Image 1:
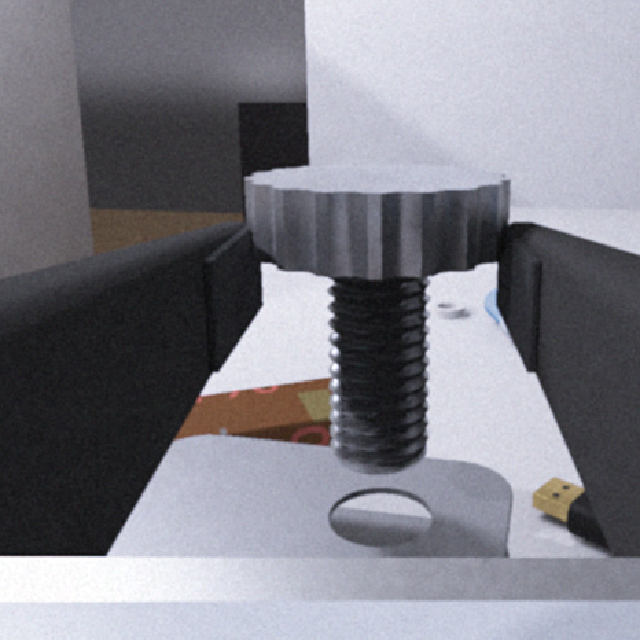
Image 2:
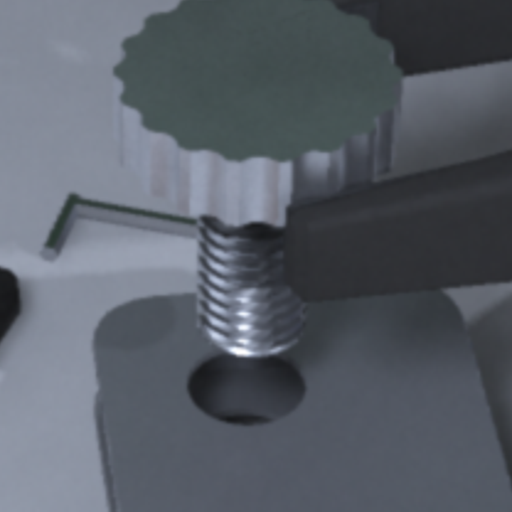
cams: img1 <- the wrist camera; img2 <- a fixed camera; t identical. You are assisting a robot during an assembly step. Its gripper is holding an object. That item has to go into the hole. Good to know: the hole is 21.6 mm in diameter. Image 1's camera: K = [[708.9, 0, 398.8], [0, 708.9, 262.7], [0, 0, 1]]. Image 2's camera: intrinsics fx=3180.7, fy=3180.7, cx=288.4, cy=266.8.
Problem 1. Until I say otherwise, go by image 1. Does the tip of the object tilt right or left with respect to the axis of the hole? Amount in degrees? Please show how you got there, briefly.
Tip at (379,451)
50 mm back along its center line: (378,204)
If it were straight, that would be at (378,204)
The difference has a component of 0.5 px right
At about 5.4 px/mm, that's 0.5 / 5.4 = 0.1 mm
Its back end leans asin(0.1 / 50) = 0° that way
Final answer: 0°
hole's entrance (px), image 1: (380,515)
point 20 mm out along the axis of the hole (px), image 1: (379,425)
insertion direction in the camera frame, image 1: [0.00, 0.97, 0.23]
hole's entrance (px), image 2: (246,384)
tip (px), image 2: (251,322)
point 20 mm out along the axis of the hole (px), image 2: (248,300)
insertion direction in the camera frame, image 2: [-0.03, 0.76, 0.65]
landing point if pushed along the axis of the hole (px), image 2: (249,383)
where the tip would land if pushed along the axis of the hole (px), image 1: (380,516)
